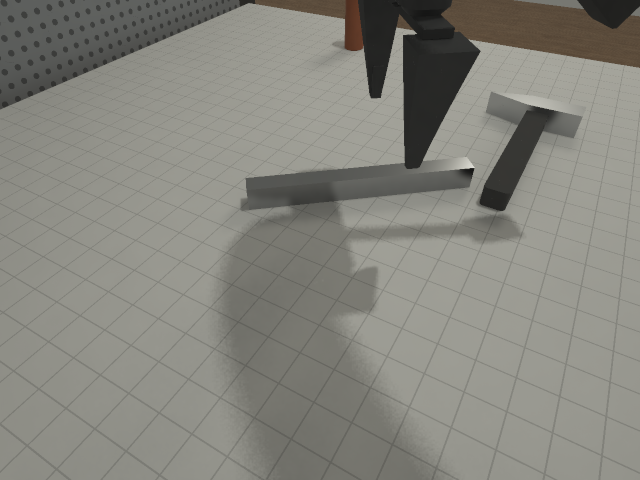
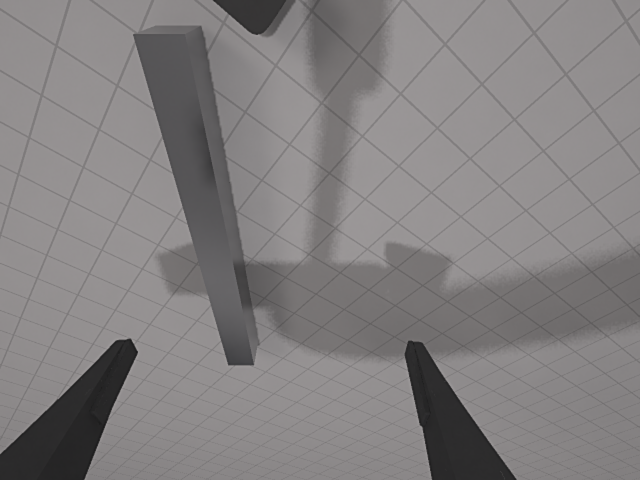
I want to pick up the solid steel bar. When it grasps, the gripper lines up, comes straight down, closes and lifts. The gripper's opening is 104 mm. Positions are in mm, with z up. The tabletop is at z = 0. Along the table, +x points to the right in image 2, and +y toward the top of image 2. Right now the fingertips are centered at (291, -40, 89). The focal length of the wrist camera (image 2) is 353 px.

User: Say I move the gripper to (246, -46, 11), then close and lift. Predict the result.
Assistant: It's held firmly, and lifts cleanly.

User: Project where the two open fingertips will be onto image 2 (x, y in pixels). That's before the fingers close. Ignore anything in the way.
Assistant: (115, 233) and (298, 235)

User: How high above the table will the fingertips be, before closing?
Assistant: 11 mm
